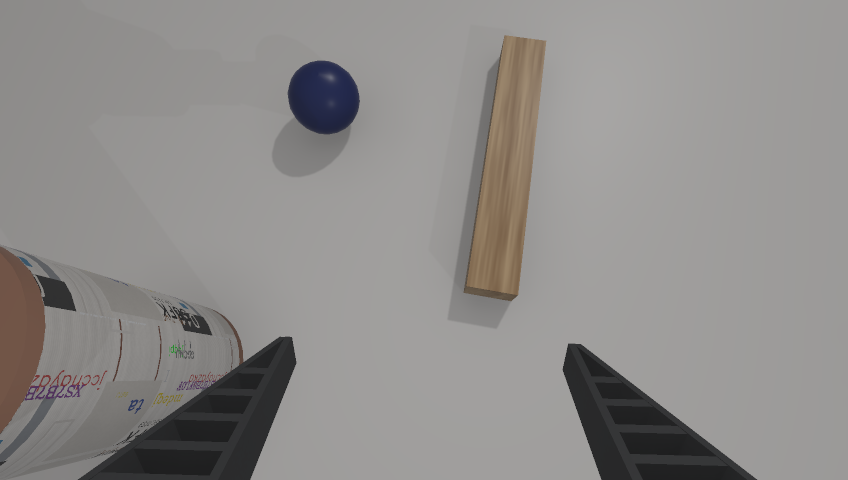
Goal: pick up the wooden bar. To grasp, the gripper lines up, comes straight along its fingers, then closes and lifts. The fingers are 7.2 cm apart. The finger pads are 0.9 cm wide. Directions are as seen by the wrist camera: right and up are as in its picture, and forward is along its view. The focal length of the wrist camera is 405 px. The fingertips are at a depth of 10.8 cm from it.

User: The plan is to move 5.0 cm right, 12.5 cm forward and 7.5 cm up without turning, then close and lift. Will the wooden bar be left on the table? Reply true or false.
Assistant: false

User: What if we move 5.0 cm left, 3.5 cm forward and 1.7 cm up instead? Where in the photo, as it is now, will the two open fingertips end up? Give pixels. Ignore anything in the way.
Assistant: [185, 274] and [388, 279]

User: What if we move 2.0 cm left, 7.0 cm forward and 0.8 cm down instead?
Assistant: [298, 324] and [462, 328]

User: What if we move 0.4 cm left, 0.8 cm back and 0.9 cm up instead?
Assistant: [268, 321] and [559, 328]

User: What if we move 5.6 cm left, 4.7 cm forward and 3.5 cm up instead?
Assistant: [187, 224] and [374, 228]
